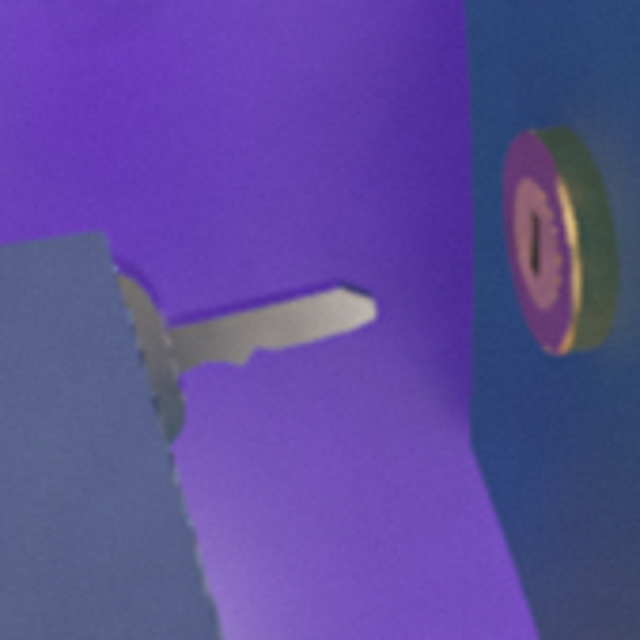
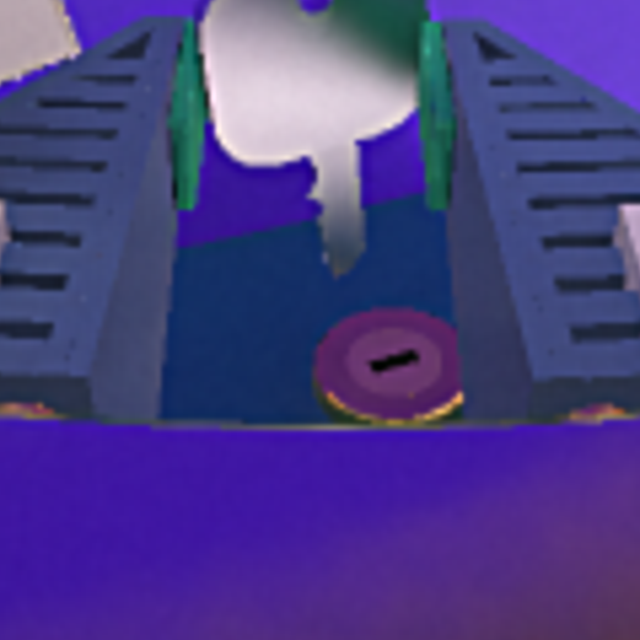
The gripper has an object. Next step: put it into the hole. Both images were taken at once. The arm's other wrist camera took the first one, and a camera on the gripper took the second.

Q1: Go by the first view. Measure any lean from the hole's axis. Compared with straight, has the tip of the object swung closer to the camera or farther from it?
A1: closer

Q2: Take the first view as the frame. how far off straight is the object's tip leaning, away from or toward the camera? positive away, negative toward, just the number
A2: -3.3°

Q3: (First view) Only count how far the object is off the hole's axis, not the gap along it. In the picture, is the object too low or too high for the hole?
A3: It's too low in the picture.

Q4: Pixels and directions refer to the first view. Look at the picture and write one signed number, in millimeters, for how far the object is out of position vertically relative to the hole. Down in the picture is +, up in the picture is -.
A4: +2.9 mm

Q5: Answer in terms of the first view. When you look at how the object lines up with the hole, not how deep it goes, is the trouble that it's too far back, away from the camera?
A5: Yes

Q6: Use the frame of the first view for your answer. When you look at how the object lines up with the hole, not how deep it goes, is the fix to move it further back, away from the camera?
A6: No

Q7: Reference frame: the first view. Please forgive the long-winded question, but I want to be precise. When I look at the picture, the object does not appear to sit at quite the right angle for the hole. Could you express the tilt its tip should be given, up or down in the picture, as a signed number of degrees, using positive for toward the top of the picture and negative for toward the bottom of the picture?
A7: -4.2°
